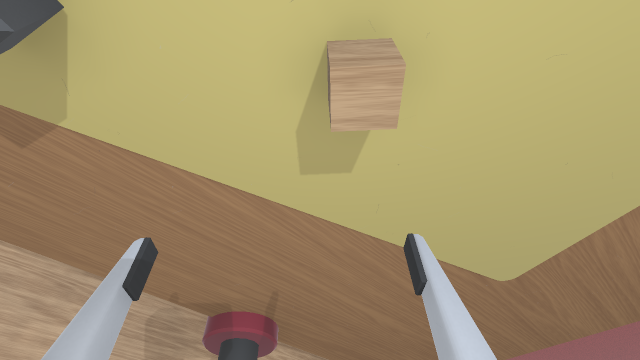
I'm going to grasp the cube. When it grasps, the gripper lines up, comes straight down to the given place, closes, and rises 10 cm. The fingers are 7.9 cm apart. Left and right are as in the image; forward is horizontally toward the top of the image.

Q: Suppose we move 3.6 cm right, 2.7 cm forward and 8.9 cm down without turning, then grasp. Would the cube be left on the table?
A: Yes

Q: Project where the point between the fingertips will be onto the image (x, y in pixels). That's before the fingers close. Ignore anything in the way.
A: [366, 51]

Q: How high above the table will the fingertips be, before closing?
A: 2.9 cm

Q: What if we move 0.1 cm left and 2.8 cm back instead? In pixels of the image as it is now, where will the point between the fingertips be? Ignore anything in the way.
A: [283, 288]

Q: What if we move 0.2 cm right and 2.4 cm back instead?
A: [291, 282]
